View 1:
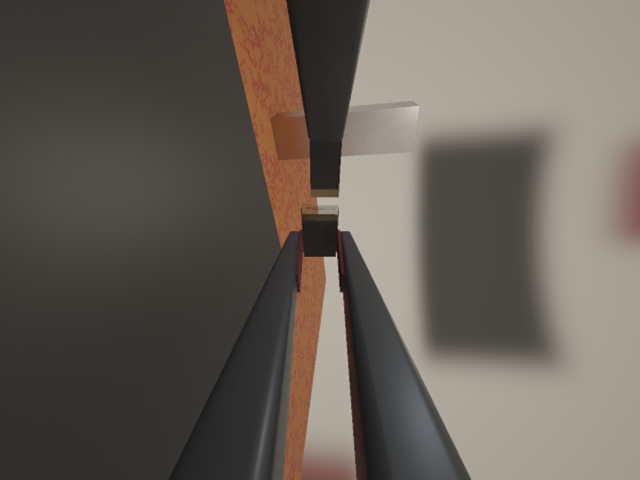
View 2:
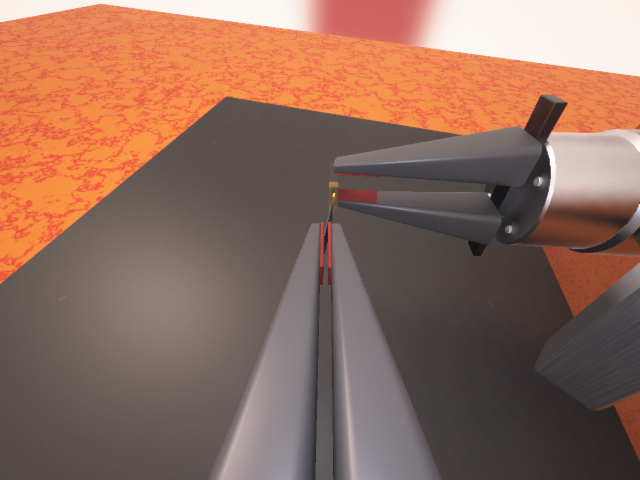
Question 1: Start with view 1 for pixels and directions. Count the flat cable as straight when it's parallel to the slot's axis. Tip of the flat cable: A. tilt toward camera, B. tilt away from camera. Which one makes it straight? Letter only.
B

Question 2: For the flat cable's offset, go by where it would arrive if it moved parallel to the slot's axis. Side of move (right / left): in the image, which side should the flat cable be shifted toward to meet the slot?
Left

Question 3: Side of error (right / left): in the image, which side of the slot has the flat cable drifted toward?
Right
